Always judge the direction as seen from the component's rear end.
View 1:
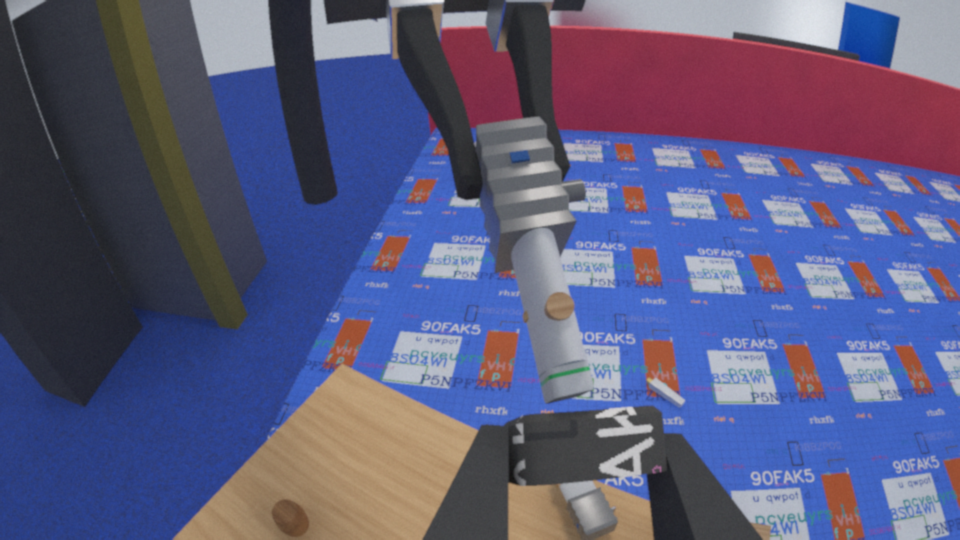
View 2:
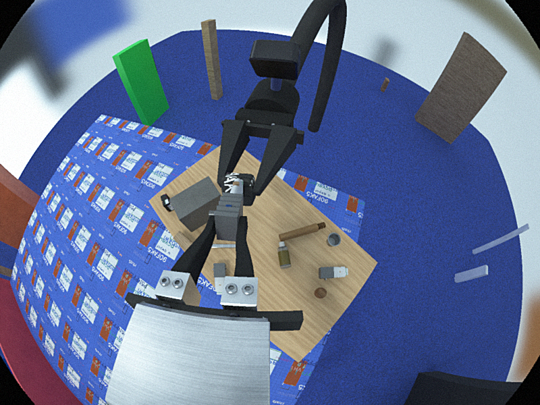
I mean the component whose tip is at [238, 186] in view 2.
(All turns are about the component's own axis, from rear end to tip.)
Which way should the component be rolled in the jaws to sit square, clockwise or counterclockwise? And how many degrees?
counterclockwise, 6°
